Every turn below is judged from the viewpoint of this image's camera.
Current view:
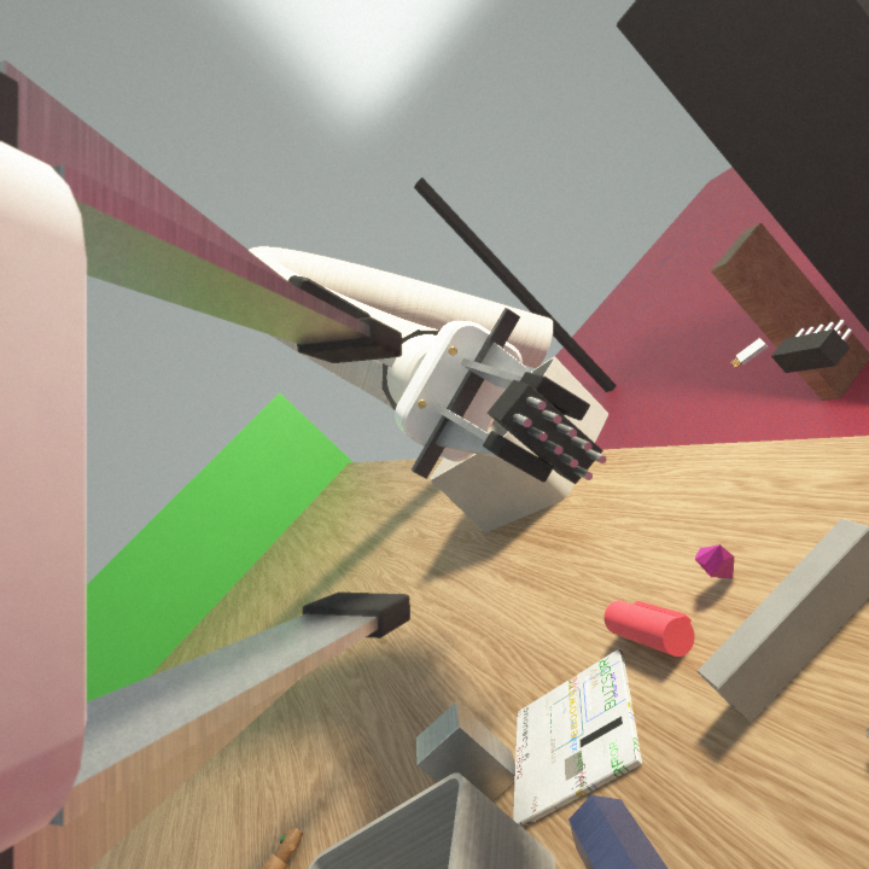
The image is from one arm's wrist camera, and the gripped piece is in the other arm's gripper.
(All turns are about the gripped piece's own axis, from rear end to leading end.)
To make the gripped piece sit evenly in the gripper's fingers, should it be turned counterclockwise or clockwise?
Counterclockwise
